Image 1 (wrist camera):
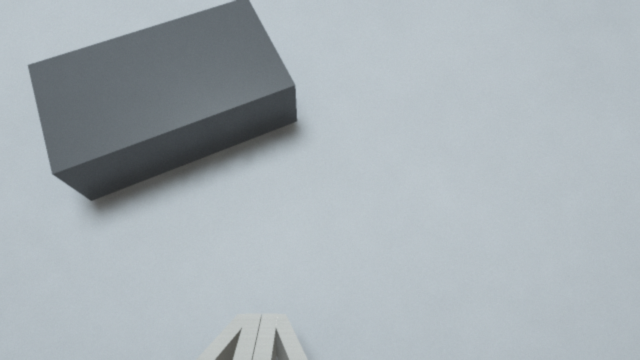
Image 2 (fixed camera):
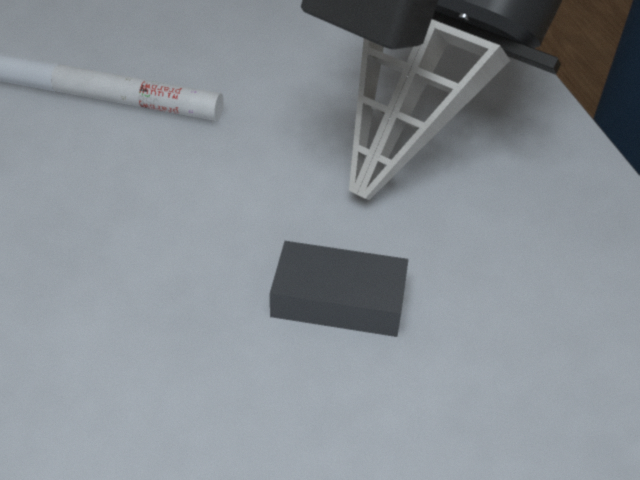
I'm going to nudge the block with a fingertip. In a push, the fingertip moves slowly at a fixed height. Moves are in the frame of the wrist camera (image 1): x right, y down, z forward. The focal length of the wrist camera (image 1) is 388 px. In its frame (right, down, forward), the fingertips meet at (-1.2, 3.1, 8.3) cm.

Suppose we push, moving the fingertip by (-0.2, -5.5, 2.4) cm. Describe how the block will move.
It slides, and turns counterclockwise by about 15° (seen from above).

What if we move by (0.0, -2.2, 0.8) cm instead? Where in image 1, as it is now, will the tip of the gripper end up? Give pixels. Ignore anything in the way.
(267, 218)

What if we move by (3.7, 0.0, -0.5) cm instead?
(442, 334)
